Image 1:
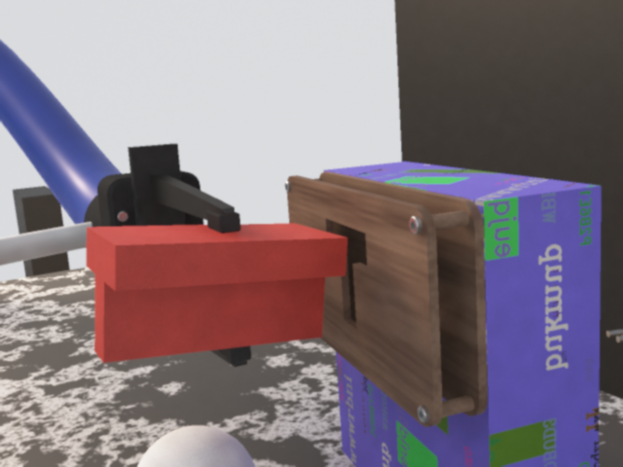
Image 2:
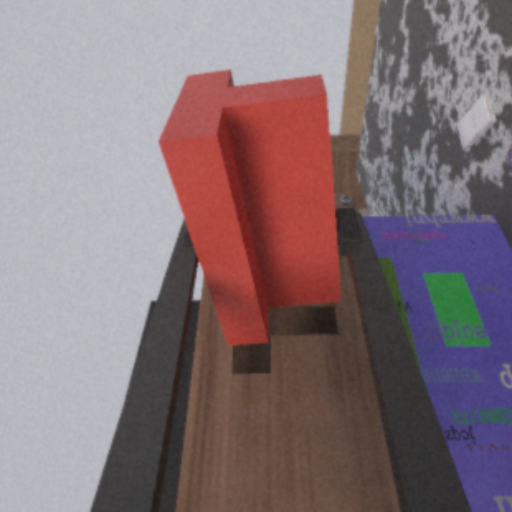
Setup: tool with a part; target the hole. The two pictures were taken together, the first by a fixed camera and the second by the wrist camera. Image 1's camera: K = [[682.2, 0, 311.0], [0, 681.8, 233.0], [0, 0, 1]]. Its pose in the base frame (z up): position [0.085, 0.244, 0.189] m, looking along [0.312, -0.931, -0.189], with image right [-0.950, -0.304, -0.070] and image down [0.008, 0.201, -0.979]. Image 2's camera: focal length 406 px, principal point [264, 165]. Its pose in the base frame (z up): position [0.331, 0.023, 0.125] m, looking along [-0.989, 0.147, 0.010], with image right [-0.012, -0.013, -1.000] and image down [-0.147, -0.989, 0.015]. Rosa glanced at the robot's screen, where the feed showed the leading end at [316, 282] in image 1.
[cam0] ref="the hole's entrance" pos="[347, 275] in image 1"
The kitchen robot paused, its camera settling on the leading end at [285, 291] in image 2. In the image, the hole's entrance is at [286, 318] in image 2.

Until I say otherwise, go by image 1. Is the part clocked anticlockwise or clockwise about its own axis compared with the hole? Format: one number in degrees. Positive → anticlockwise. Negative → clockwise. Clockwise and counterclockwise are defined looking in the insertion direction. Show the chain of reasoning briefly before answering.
Across its leading end, its midline runs from [313, 332] to [318, 229]
Matched to the hole, that would run from [313, 332] to [318, 229]
So it's rolled about 0°
So: 0
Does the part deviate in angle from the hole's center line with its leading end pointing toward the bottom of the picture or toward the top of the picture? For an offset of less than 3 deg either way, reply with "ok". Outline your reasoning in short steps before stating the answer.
Leading end at [316, 282]
50 mm back along its center line: [195, 290]
If it were straight, that would be at [189, 302]
The difference has a component of 10.8 px toward the top of the picture
At about 2.75 px/mm, that's 10.8 / 2.75 = 3.9 mm
Its back end leans asin(3.9 / 50) = 4° that way, so its leading end points toward the bottom of the picture
So: Down
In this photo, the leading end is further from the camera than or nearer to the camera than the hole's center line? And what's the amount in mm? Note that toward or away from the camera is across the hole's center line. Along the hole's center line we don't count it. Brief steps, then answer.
Image 1: leading end at [316, 282], hole at [347, 275]
Image 2: leading end at [285, 291], hole at [286, 318]
Let g be the gap along the axis, d the offset away from image 1's camera, and s the offset downward in image 1
s ≈ 0.5 mm
In image 1 it looks 12.4 mm out along the axis: 0.93 g + 0.36 d = 12.4
In image 2 it looks 9.6 mm out along the axis: 0.43 g - 0.85 d + 0.32 s = 9.6
Solving: g = 14.7 mm, d = -3.6 mm
So: Nearer, 3.6 mm
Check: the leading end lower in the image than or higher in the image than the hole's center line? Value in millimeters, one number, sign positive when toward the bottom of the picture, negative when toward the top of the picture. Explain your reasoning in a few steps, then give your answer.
Leading end at [316, 282], hole at [347, 275]
Gap along the axis ≈ 14.7 mm
Pushed straight in, it lands at [350, 276]
Its miss has a component of 1.3 px toward the bottom of the picture
Scale that way ≈ 2.48 px/mm
Offset = 1.3 / 2.48 = 0.5 mm
So: +0.5
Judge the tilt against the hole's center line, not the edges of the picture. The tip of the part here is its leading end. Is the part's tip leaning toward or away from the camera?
It's leaning away from the camera.
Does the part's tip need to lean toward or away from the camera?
It needs to lean toward the camera.
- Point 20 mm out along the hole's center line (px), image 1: [300, 283]
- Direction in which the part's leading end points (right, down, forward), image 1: [0.87, -0.02, 0.50]
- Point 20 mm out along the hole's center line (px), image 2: [287, 293]
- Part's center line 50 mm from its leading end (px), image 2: [266, 190]
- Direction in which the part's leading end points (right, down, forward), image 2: [0.15, 0.82, 0.55]
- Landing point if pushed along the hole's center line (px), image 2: [284, 309]
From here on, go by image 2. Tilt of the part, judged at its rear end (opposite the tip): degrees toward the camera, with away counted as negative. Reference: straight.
-10°
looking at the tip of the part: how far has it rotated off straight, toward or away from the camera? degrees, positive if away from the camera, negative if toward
-10°
